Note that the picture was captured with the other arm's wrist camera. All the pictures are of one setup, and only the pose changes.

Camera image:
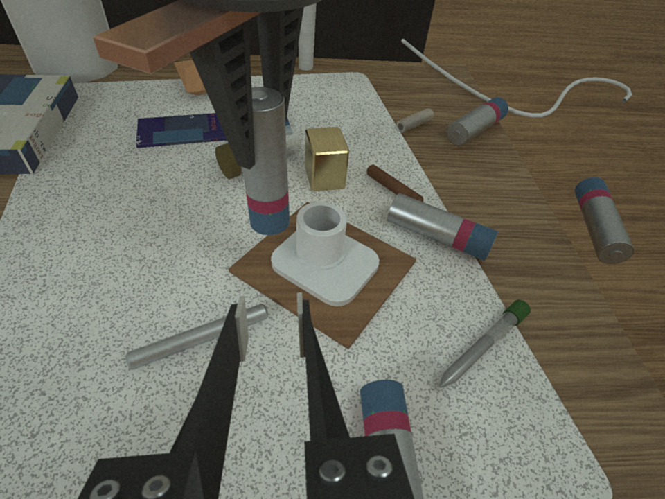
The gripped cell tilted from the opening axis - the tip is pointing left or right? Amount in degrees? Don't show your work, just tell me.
right, 2°
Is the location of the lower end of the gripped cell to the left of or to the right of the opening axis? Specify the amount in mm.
left, 28.7 mm
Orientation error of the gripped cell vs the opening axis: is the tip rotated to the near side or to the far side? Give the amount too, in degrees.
near side, 1°
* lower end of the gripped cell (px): (270, 221)

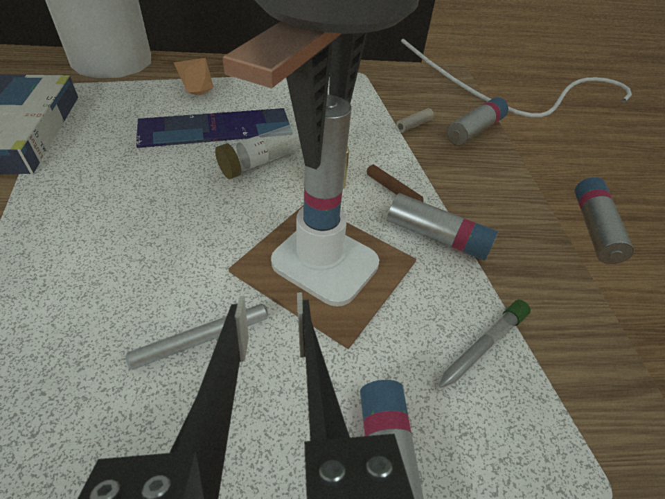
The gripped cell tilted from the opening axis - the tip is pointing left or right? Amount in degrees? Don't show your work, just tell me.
0°
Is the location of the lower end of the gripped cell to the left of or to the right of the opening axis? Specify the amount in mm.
left, 0.2 mm
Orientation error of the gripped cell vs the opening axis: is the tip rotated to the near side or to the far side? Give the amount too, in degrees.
0°
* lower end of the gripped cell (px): (321, 217)

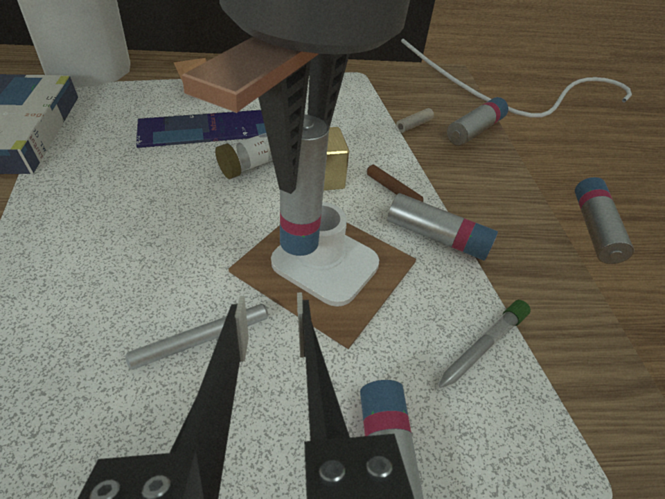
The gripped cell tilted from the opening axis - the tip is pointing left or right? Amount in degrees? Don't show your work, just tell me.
left, 1°
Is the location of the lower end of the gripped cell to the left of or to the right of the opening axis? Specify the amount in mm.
left, 12.0 mm
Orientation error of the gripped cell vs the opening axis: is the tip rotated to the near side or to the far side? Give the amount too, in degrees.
near side, 2°
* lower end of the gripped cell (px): (299, 242)

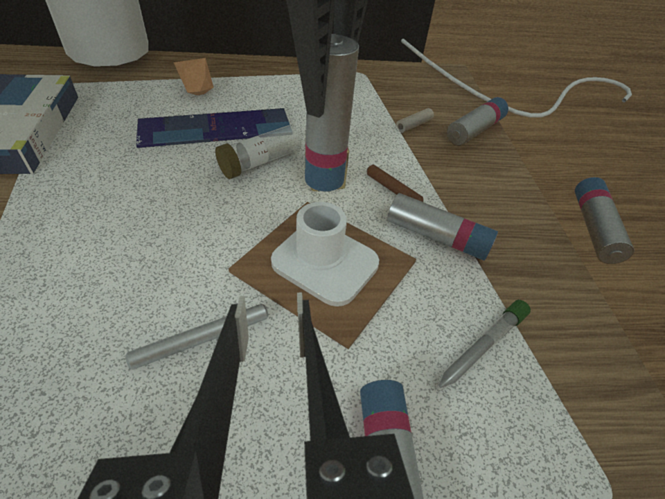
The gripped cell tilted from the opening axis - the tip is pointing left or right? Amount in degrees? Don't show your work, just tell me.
0°
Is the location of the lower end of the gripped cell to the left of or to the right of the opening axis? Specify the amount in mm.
0.0 mm
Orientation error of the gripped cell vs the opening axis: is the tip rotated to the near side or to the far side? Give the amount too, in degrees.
0°
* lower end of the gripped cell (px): (324, 179)

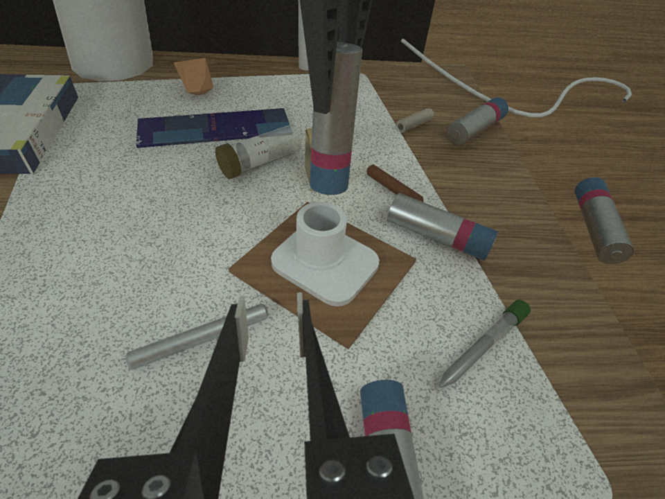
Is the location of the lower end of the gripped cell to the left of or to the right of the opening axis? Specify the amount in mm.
right, 2.6 mm
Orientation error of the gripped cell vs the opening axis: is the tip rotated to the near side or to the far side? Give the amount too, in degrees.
near side, 11°
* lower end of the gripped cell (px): (328, 186)

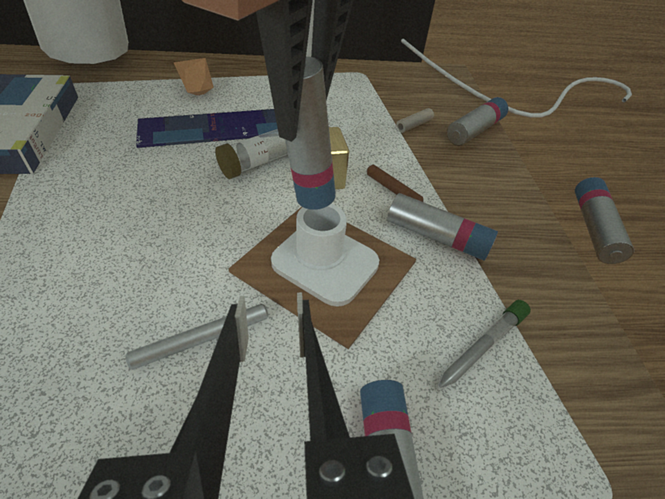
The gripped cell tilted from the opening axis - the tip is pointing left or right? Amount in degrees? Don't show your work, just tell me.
right, 9°
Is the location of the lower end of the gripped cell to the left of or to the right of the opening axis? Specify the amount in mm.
left, 3.9 mm
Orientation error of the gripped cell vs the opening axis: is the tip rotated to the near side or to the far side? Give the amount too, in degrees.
far side, 1°
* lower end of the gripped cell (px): (316, 196)

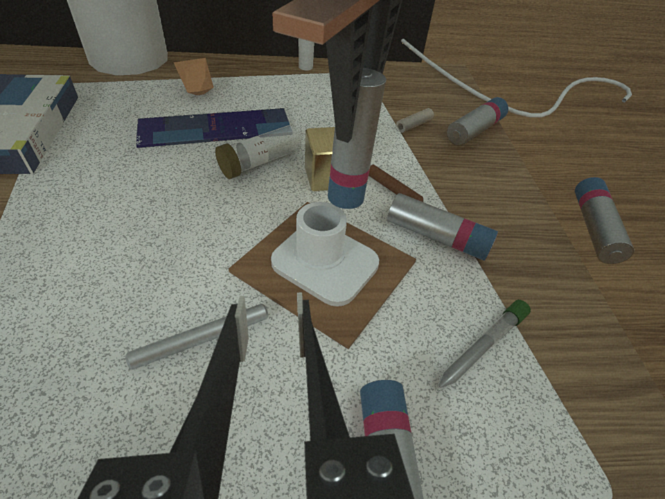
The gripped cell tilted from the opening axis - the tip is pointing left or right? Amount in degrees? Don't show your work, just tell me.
left, 1°
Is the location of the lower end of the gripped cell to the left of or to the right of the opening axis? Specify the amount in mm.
right, 12.6 mm
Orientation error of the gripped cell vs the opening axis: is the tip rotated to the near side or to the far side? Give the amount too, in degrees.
near side, 3°
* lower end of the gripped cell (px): (345, 197)

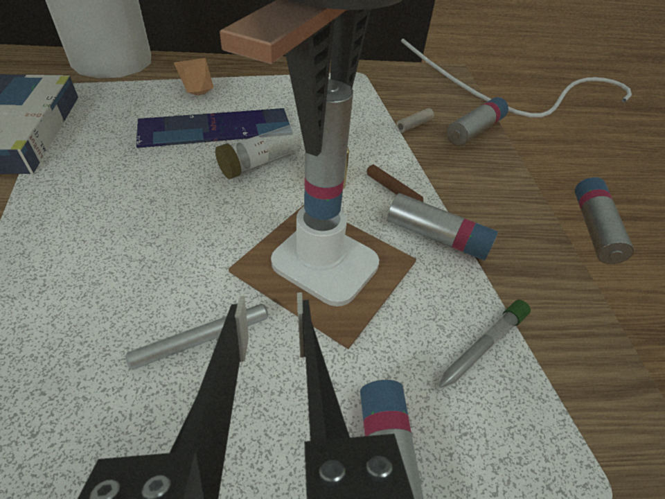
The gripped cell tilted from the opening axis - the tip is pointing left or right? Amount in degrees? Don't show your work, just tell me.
0°
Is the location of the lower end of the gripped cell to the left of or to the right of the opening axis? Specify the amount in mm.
0.0 mm
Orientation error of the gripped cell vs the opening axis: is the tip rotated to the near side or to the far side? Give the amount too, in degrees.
0°
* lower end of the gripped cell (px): (322, 207)
